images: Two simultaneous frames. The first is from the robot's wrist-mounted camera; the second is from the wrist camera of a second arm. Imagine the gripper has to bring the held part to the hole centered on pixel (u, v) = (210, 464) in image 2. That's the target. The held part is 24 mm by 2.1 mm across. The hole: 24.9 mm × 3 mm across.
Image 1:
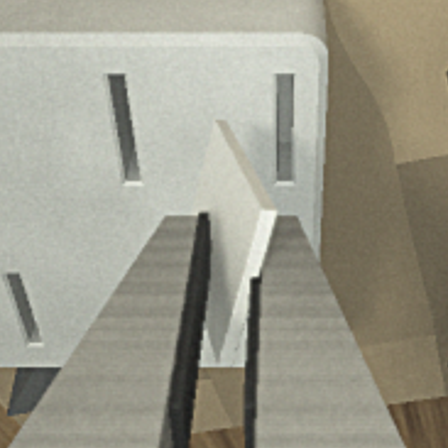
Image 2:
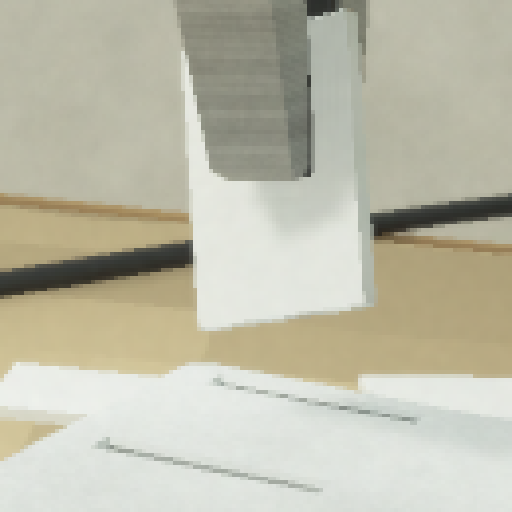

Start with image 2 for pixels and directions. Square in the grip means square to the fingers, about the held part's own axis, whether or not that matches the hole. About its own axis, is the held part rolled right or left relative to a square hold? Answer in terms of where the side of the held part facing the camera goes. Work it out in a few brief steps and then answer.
Across its leading end, its midline runs from (204, 330) to (370, 306)
Square in the fingers, that would run from (188, 329) to (386, 307)
So it's rolled about 16° left
So: left
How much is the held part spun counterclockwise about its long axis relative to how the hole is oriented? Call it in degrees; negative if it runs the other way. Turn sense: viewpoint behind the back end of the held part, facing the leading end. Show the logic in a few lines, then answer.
Across its leading end, its midline runs from (204, 330) to (370, 306)
Matched to the hole, that would run from (186, 329) to (387, 308)
So it's rolled about 18° clockwise
So: -18
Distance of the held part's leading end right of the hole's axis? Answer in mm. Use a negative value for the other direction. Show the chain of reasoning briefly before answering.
Leading end at (285, 318), hole at (210, 464)
Gap along the axis ≈ 12.7 mm
Pushed straight in, it lands at (276, 429)
Its miss has a component of 64.1 px right
Scale that way ≈ 9.23 px/mm
Offset = 64.1 / 9.23 = 6.9 mm
So: 6.9
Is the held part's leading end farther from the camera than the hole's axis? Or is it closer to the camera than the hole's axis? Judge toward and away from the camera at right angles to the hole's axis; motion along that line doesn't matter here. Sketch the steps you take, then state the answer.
Image 2: leading end at (285, 318), hole at (210, 464)
Image 1: leading end at (203, 184), hole at (124, 133)
Let g be the gap along the axis, d the offset away from image 2's camera, and s the offset to the right in image 2
s ≈ 6.9 mm
In image 2 it looks 16.4 mm out along the axis: 0.95 g + 0.31 d = 16.4
In image 1 it looks 15.0 mm across the axis (right is positive): 0.75 d + 0.67 s = 15.0
Solving: g = 12.7 mm, d = 13.8 mm
So: farther
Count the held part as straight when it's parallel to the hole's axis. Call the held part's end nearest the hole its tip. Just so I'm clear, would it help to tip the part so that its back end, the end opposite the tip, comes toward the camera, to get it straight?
Yes
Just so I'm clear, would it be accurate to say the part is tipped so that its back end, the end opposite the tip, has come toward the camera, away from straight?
No
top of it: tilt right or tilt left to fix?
right
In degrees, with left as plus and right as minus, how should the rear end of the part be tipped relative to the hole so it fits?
-8°
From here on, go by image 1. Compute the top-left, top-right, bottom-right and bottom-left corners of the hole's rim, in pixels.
(106, 76), (123, 76), (140, 183), (125, 183)
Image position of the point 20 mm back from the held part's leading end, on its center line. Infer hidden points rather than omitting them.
(228, 245)
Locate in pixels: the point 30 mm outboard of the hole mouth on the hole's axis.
(90, 257)
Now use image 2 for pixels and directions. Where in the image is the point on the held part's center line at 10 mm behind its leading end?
(279, 228)
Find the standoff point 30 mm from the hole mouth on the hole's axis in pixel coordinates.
(228, 185)
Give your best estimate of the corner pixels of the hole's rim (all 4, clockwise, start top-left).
(99, 446), (111, 439), (324, 482), (313, 490)
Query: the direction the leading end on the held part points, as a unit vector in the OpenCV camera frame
[0.06, 1.00, -0.07]
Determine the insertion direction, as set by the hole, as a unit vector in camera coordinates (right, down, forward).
[-0.06, 0.96, 0.28]
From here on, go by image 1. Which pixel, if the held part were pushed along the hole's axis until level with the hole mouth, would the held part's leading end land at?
(209, 137)
